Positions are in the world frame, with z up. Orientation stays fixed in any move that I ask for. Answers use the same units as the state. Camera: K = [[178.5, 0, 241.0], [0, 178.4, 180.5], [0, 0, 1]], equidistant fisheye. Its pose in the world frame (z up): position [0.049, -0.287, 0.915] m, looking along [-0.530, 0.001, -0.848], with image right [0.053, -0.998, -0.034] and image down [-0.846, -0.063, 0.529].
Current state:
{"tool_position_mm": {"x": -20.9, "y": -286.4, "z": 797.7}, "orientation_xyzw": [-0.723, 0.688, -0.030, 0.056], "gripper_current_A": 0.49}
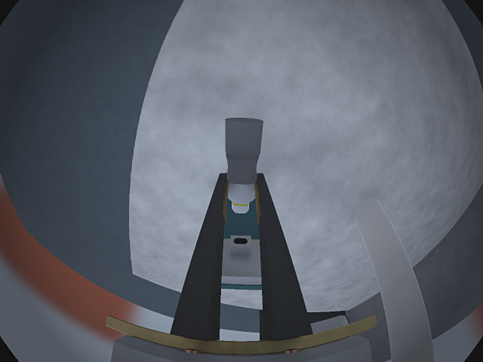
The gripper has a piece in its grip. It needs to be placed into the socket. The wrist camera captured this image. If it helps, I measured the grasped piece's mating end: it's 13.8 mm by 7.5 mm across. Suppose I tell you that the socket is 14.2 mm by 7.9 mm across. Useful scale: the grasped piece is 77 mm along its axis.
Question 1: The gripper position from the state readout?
{"x": -20.9, "y": -286.4, "z": 797.7}

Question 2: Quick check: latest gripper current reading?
0.49 A
